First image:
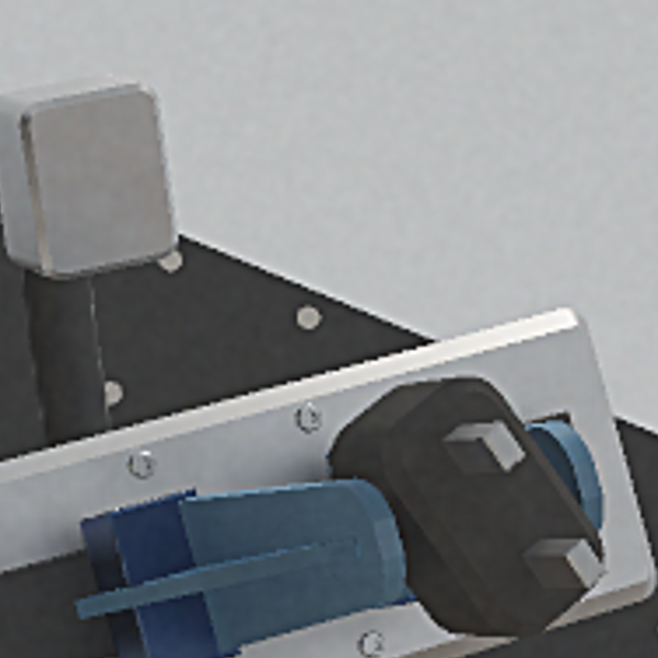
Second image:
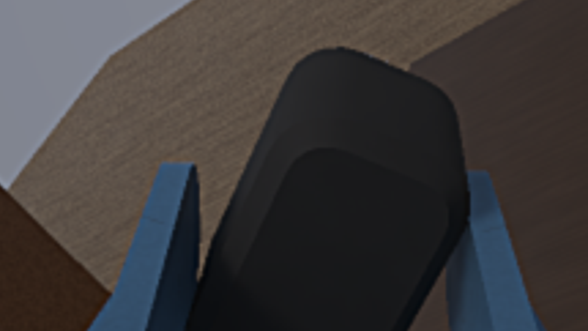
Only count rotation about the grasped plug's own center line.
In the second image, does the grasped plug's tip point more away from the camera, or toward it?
away

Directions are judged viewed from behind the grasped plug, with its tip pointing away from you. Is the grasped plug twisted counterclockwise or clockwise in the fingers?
clockwise

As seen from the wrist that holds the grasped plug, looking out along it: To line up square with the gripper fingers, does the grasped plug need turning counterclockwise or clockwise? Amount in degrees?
counterclockwise, 22.3 degrees

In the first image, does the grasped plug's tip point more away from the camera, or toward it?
toward
